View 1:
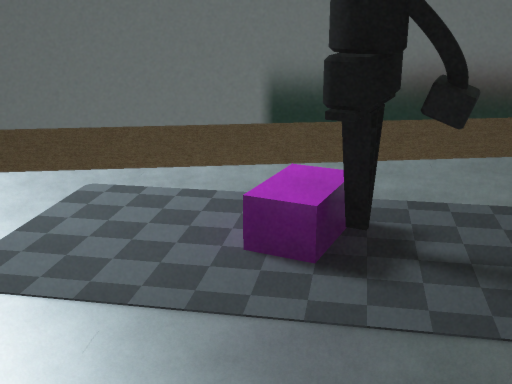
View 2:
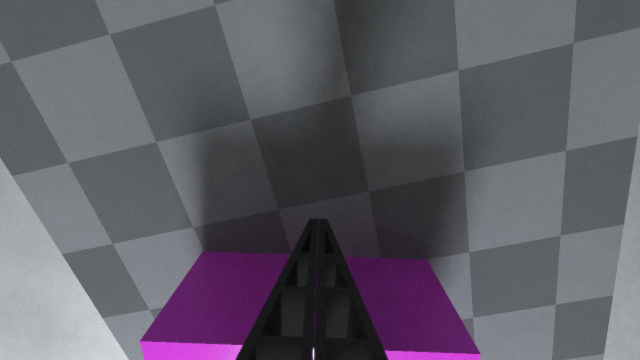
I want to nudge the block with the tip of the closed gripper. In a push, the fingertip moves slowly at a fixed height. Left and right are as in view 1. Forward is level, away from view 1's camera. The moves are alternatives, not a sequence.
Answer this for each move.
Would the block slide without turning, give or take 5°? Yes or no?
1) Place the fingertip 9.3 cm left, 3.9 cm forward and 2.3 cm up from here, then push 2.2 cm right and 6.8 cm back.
No
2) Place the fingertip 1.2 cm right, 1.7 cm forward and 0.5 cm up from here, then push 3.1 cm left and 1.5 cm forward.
No
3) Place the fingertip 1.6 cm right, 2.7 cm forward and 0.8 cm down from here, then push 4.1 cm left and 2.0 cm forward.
No
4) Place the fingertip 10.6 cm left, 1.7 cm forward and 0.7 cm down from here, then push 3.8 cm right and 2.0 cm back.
No
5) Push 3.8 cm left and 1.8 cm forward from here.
Yes
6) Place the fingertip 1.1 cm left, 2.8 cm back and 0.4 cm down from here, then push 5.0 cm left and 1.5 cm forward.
No
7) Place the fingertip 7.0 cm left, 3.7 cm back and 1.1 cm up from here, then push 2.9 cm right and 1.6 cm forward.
No
